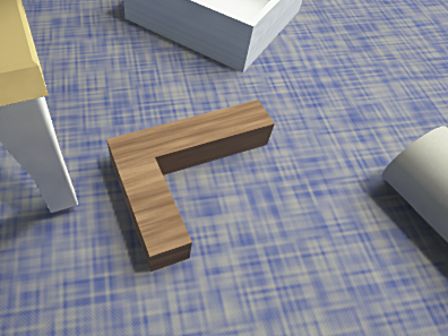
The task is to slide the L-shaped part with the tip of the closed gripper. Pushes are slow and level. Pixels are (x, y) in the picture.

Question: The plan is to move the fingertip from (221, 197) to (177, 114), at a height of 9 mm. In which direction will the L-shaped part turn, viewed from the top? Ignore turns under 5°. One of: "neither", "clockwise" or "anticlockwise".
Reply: anticlockwise
